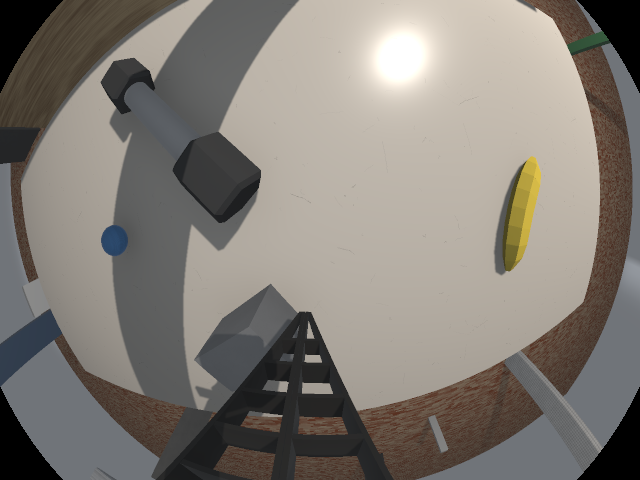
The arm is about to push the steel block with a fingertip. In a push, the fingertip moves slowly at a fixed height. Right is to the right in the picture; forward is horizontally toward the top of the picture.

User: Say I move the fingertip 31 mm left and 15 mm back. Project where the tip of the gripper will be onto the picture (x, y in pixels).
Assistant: [257, 332]

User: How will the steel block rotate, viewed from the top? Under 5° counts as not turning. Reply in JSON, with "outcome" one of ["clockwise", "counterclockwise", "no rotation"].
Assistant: {"outcome": "counterclockwise"}
